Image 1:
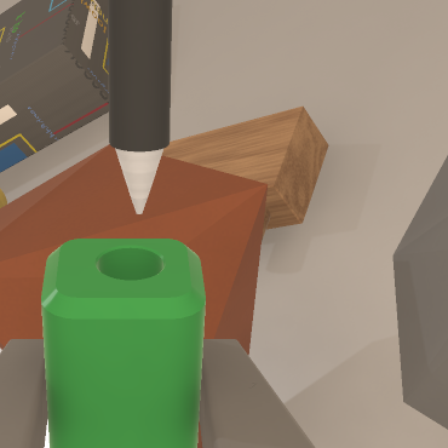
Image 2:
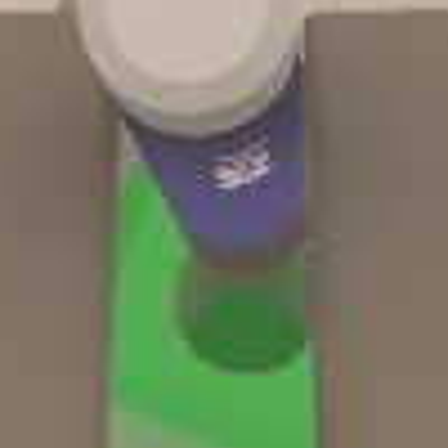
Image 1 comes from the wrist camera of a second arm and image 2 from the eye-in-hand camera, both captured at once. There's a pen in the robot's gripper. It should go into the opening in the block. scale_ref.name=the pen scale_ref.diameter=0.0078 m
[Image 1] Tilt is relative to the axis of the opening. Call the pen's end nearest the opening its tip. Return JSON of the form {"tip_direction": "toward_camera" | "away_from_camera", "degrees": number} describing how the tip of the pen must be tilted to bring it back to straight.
{"tip_direction": "away_from_camera", "degrees": 6}
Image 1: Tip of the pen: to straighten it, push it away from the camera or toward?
Away
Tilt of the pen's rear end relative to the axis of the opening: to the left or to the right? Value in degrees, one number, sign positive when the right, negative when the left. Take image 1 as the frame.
0
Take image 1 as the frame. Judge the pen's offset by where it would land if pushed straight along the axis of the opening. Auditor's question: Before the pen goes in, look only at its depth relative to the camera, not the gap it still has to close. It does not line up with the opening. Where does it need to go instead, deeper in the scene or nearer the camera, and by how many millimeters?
Deeper in the scene, 3 mm
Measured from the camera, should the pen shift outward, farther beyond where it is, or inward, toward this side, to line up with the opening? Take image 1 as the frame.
Outward
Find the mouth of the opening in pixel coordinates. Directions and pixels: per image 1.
[130, 262]
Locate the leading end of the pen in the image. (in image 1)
[139, 213]
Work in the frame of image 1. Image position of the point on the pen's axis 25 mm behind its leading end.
[139, 20]
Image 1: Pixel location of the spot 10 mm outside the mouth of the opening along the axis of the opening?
[130, 198]
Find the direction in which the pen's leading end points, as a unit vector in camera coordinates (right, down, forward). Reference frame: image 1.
[0.00, 0.90, 0.44]
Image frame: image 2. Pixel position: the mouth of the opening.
[248, 298]
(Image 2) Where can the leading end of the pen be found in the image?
[250, 225]
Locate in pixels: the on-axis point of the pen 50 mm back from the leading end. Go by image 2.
[222, 127]
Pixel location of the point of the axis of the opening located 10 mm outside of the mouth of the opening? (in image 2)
[250, 270]
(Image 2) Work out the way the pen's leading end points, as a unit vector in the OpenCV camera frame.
[0.03, 0.17, 0.98]
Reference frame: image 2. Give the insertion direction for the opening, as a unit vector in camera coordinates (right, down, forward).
[-0.01, 0.27, 0.96]
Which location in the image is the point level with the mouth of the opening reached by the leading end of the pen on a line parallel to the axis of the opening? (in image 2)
[248, 252]
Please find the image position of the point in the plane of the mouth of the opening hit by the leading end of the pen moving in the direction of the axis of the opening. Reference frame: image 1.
[138, 271]
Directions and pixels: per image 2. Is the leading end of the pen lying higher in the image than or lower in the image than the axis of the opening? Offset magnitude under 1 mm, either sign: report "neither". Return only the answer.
higher
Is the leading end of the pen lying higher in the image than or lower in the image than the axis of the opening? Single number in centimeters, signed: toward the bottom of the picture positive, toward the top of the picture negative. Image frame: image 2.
-0.3
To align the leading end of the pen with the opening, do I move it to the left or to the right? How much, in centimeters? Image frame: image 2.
0.0 cm
